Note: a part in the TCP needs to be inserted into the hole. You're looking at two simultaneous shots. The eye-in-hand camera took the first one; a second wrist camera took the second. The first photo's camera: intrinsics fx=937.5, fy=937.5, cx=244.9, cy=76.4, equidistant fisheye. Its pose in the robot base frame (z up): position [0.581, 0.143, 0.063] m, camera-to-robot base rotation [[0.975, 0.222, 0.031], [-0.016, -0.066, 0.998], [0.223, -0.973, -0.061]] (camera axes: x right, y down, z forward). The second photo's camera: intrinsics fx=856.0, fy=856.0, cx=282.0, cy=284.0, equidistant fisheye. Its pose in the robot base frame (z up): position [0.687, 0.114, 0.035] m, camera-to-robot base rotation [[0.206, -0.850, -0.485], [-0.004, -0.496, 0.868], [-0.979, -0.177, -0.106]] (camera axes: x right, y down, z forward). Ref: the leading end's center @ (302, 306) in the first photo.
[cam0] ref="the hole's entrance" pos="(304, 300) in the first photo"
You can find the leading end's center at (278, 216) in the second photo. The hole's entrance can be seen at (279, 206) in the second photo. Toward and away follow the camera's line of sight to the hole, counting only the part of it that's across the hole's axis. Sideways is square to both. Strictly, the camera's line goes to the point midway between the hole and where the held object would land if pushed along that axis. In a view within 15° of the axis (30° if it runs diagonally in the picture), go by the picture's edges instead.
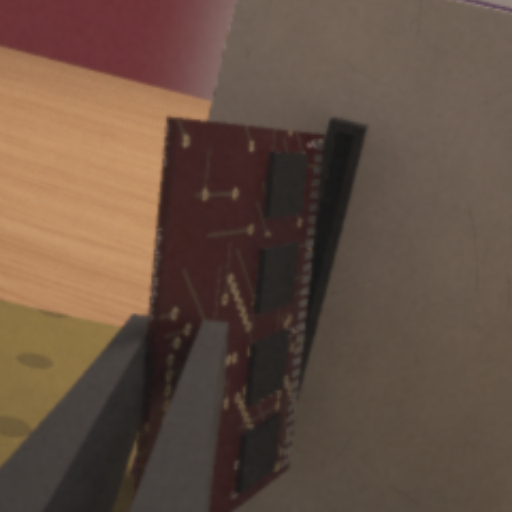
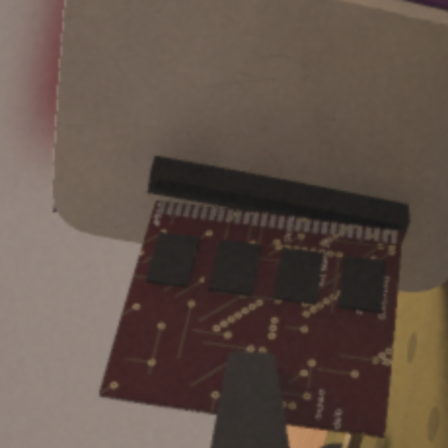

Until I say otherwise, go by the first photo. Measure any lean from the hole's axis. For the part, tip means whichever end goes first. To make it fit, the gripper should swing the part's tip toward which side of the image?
Left

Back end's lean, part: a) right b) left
b

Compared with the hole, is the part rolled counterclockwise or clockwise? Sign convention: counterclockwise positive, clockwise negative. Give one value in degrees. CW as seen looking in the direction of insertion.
9

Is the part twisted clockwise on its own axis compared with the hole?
no

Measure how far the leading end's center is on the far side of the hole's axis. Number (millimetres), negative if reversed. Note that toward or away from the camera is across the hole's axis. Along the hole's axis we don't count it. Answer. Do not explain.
0
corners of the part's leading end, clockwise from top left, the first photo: (315, 138), (324, 139), (289, 463), (281, 461)
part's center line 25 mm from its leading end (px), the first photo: (242, 328)
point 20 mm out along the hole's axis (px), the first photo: (288, 333)
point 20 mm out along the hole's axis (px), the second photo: (275, 260)
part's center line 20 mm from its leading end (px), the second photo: (264, 286)
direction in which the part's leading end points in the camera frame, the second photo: [0.14, -0.81, 0.57]
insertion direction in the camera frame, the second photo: [0.04, -0.66, 0.75]
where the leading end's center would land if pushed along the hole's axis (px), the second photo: (278, 205)
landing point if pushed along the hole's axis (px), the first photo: (306, 299)
